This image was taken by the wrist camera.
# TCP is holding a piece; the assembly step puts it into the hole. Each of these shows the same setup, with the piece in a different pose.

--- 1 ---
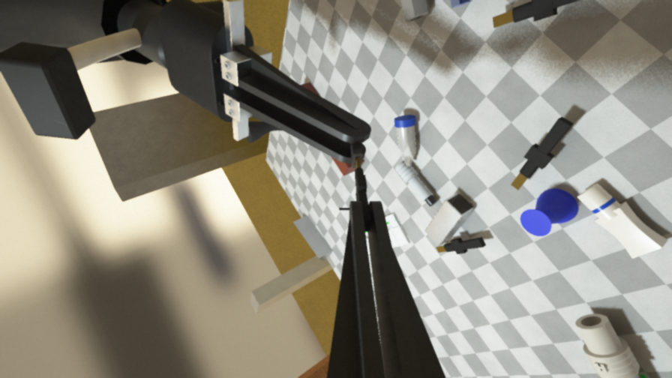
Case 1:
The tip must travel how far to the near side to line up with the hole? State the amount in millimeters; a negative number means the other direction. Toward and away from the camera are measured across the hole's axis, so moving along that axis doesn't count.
0
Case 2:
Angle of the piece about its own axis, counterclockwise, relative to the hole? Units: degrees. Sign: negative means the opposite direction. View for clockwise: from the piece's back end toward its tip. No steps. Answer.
0
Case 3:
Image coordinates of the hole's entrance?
(357, 161)

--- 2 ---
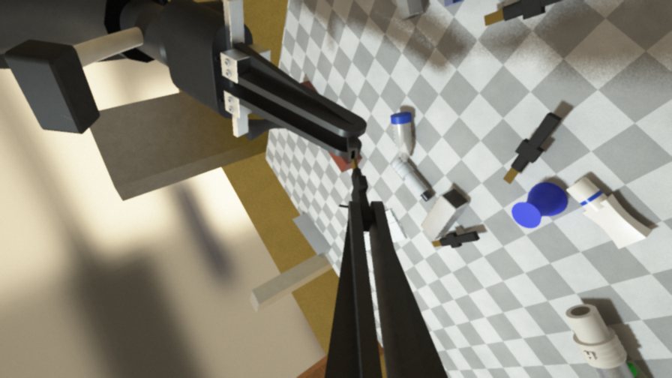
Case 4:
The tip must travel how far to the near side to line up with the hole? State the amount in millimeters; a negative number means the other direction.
0
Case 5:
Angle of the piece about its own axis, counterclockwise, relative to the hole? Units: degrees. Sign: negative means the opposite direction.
-13
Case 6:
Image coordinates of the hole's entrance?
(353, 155)

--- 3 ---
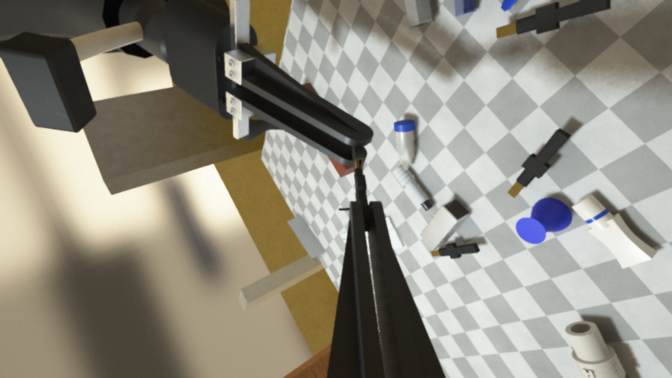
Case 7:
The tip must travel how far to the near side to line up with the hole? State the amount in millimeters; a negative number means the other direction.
-3
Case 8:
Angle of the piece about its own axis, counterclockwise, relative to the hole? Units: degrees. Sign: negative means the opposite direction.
2
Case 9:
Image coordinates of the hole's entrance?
(359, 164)

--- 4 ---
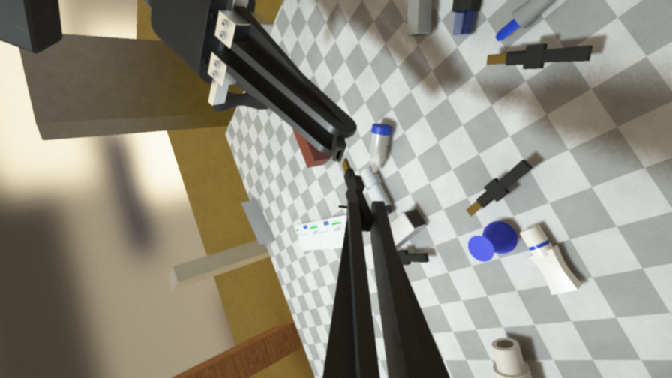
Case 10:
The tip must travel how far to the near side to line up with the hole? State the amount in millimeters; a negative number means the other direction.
3
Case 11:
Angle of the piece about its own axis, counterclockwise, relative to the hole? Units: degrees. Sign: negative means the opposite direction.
0
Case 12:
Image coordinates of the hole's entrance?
(338, 154)
